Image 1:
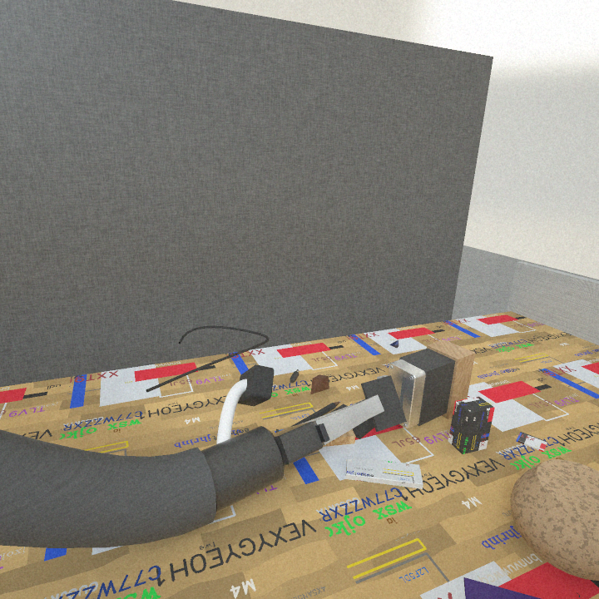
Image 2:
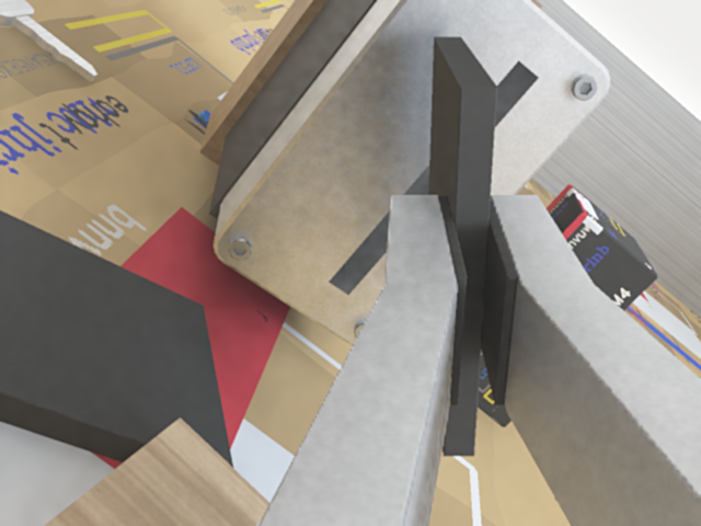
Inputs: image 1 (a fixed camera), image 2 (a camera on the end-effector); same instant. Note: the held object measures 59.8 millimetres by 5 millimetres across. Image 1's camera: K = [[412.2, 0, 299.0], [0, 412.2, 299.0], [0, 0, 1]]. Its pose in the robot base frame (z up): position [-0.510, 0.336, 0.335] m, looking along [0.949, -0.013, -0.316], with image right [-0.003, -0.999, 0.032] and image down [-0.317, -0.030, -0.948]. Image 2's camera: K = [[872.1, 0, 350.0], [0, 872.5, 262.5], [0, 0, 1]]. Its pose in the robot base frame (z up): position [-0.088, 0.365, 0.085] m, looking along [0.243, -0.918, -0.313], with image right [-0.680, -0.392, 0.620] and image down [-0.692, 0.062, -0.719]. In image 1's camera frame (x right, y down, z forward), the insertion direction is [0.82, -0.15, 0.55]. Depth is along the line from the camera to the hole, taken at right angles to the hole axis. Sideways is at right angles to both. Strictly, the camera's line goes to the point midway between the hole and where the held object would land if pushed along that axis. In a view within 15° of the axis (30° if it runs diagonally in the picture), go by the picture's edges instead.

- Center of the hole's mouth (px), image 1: (401, 397)
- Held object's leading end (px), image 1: (397, 398)
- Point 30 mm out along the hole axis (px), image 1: (385, 404)
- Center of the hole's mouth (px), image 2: (428, 184)
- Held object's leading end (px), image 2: (441, 192)
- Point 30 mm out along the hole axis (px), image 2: (452, 246)
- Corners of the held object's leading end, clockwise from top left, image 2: (433, 36), (461, 36), (447, 327), (423, 327)
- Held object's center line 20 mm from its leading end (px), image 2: (451, 227)
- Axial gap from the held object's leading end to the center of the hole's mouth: 8.2 mm
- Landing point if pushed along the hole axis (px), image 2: (435, 177)
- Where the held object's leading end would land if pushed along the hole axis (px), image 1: (402, 396)
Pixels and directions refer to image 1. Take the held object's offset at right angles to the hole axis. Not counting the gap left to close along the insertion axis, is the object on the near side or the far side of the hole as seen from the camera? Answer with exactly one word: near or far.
near
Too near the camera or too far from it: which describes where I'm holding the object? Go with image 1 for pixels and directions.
Too near the camera.
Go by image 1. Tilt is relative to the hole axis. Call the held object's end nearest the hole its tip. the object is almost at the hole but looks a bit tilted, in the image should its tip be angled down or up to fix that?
its tip should be angled up.
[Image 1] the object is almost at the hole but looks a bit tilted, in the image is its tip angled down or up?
its tip is angled down.
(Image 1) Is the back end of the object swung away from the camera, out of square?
Yes
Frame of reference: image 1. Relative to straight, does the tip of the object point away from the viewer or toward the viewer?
toward
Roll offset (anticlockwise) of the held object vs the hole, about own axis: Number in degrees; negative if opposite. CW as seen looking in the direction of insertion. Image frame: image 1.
38
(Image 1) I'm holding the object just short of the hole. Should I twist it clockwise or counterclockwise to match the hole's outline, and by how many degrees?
Clockwise, 38 degrees.
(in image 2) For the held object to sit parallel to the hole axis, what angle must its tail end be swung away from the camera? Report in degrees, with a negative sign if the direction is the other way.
5
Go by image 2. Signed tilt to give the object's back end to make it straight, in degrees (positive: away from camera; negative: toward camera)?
+5°
